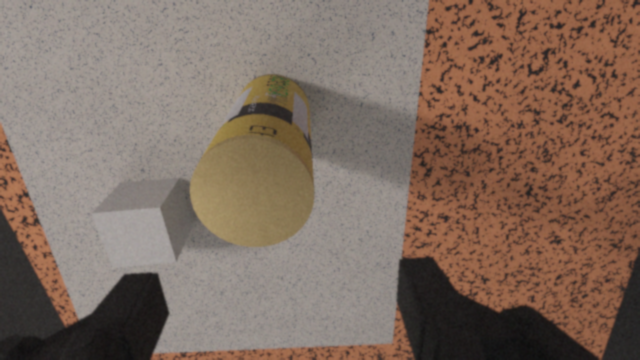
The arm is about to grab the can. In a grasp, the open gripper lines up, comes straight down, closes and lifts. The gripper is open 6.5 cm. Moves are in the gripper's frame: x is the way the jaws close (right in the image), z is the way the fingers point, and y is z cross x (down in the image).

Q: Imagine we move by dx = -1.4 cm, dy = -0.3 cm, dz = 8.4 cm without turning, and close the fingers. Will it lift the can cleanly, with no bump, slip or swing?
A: Yes

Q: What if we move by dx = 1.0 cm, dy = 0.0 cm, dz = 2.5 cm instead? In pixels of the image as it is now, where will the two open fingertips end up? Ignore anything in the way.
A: (217, 238) and (408, 228)

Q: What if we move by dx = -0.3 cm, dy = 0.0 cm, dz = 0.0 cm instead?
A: (154, 293) and (387, 280)
